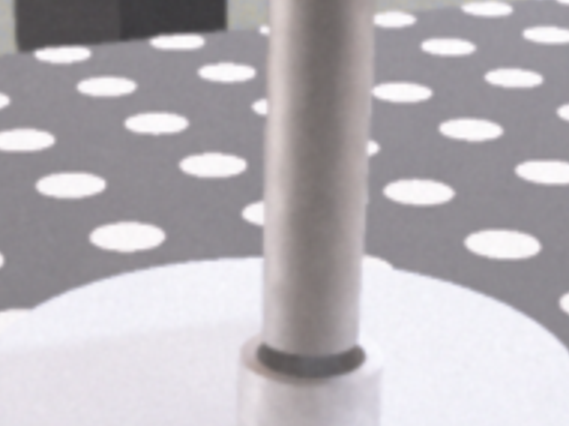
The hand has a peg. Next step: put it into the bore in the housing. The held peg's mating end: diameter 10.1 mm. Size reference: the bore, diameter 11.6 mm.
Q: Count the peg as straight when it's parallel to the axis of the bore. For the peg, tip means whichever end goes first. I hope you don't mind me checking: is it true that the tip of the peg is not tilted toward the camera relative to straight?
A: No

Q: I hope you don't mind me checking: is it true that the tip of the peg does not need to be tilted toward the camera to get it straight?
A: Yes

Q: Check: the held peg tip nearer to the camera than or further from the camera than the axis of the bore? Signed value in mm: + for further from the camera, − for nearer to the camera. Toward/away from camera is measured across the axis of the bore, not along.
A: -1

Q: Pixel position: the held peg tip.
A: [310, 336]

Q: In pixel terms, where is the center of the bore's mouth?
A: [311, 354]

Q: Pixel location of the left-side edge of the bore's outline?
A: [255, 352]

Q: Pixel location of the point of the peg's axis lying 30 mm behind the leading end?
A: [320, 41]

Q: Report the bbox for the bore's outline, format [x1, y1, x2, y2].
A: [255, 331, 366, 378]

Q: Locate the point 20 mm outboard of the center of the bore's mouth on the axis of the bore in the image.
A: [316, 168]

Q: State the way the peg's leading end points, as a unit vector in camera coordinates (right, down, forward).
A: [-0.02, 0.89, 0.46]

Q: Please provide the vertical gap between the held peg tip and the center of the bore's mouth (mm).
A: 2 mm

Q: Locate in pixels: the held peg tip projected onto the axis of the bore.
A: [312, 333]

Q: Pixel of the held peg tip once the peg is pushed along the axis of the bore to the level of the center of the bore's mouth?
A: [309, 357]

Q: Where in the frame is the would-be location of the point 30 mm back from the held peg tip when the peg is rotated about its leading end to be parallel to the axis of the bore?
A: [318, 44]
